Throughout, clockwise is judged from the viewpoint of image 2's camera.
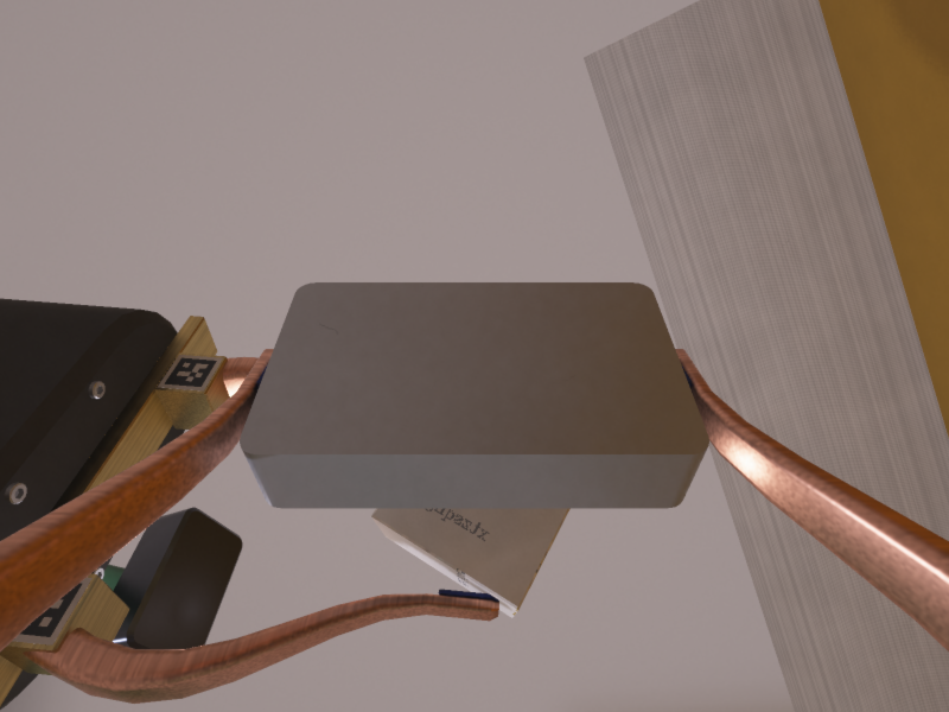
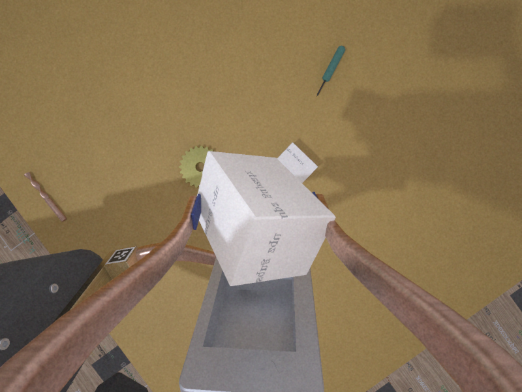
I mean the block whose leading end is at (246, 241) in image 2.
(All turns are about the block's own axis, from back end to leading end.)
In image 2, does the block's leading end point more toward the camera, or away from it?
Away
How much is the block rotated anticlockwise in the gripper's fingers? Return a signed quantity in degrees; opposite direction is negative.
26
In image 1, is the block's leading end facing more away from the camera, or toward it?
Toward
